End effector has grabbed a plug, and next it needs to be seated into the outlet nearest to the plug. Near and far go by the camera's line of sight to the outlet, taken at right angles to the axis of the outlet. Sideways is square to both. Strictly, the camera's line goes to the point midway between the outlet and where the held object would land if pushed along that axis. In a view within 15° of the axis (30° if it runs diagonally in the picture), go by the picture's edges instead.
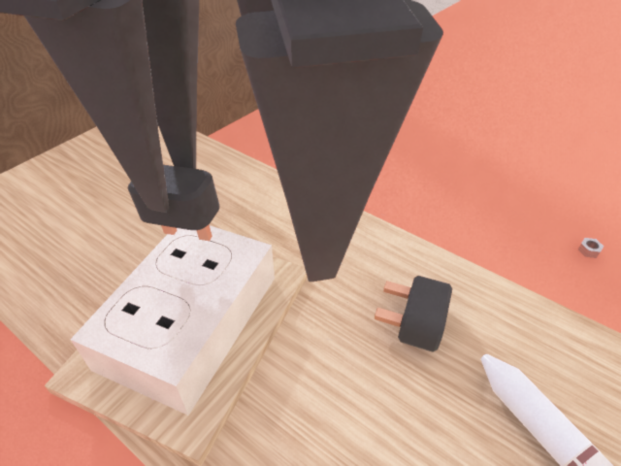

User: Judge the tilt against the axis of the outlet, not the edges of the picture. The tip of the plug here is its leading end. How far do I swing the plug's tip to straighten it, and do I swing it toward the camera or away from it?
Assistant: 3°, away from the camera
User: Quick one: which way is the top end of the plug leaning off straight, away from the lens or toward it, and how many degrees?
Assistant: Away from the lens, 3°
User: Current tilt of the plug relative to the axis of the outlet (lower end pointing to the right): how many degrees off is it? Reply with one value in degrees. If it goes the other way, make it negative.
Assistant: 3
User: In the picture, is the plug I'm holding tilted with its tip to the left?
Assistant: No
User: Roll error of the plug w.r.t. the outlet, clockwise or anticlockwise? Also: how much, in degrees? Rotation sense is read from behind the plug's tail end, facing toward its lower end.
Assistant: Anticlockwise, 7 deg
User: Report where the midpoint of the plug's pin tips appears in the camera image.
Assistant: (188, 235)
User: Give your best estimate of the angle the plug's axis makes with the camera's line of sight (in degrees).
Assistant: 50 deg
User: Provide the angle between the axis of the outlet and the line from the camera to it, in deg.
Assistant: 44 deg
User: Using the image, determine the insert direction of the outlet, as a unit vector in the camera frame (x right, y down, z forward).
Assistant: [0.00, 0.71, 0.70]
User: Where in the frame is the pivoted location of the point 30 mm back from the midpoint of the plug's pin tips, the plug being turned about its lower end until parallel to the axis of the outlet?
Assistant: (177, 194)
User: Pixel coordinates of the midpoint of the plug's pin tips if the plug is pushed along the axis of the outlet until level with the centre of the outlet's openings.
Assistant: (194, 258)
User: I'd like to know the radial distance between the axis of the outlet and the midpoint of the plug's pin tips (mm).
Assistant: 0.4 mm
